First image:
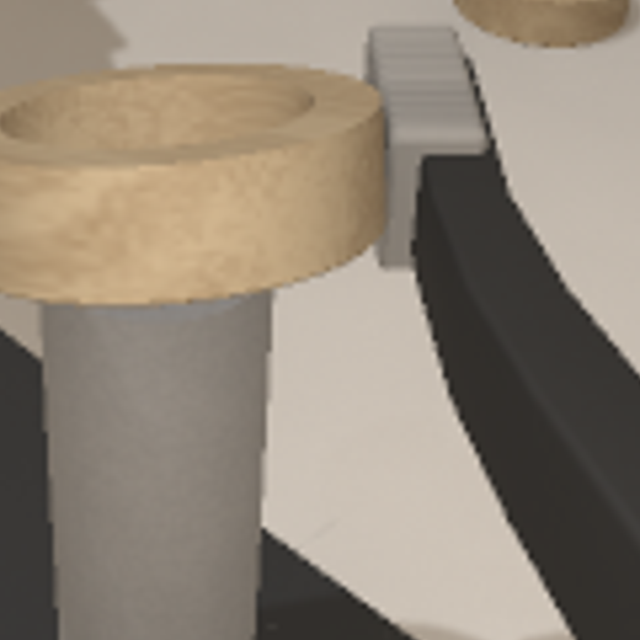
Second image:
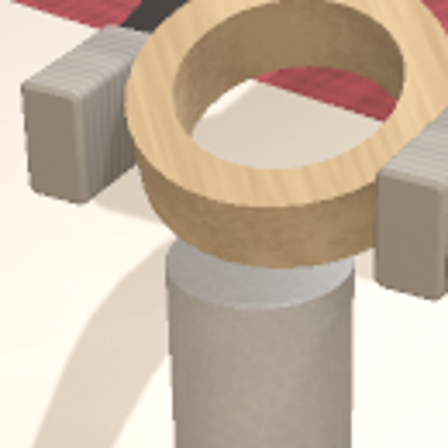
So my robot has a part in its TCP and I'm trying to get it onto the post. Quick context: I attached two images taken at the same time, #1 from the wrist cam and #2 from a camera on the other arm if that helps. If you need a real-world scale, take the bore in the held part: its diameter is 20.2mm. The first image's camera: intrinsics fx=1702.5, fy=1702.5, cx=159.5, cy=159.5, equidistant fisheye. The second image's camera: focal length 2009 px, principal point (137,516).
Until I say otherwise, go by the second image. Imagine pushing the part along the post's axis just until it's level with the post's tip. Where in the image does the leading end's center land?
(297,217)
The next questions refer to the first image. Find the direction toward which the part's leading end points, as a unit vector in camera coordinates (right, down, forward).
[0.07, 0.97, 0.25]
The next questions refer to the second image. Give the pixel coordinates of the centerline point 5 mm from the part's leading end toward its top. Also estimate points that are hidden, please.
(291,108)
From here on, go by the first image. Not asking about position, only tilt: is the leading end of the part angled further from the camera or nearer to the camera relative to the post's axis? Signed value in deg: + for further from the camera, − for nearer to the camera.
-20
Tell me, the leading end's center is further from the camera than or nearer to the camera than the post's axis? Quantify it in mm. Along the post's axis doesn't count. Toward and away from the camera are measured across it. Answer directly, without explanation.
Nearer, 8.0 mm
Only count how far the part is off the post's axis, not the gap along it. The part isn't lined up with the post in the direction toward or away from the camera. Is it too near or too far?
Too near
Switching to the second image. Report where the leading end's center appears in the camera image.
(297,147)
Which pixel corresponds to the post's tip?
(259,258)
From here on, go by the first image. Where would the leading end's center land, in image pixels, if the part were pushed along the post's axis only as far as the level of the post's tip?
(164,319)
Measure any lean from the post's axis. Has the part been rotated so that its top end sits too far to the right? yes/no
no
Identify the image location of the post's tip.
(156,247)
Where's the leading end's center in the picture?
(164,233)
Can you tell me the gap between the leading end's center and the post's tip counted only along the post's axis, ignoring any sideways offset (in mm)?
7.1 mm
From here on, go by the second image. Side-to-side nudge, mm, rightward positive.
-3.5 mm
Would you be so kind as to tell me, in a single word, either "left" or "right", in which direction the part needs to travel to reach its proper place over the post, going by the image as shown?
left
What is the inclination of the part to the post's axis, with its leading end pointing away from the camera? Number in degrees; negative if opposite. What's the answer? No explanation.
19
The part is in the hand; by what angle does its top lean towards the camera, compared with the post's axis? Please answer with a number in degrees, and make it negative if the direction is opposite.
19
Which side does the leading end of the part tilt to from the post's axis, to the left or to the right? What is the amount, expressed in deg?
Right, 6°
